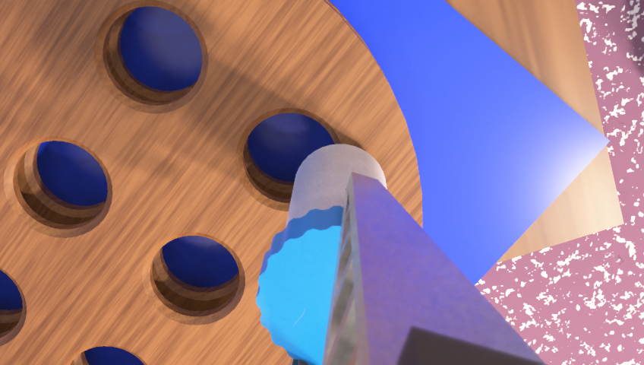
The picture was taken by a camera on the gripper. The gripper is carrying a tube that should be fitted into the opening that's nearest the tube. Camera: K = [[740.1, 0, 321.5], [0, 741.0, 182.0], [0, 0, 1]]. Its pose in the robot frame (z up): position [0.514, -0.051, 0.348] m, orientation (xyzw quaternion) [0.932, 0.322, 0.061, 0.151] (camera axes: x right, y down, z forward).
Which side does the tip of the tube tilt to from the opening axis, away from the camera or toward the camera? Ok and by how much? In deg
1° toward
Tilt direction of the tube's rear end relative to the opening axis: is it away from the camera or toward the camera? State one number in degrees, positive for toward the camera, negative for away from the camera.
-1
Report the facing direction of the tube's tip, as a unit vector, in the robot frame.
[0.03, 0.04, -1.00]
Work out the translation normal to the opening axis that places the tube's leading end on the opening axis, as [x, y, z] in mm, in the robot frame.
[-16.4, -3.6, 0.0]
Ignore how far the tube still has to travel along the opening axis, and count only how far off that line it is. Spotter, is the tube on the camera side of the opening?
No
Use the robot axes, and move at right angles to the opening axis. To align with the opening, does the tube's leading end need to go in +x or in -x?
-x
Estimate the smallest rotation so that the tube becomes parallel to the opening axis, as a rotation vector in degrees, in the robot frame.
[-3, 2, 0]
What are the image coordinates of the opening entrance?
(289,160)
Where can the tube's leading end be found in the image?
(340,186)
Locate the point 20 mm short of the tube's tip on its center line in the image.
(339,211)
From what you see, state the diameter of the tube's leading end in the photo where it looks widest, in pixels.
82
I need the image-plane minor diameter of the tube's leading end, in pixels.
77
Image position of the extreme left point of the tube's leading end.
(298,187)
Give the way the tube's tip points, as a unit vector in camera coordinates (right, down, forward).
[0.03, -0.34, 0.94]
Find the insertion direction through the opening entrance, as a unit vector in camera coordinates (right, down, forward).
[-0.02, -0.32, 0.95]
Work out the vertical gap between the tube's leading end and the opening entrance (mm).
3.2
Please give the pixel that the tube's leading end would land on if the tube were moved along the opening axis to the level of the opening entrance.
(339,183)
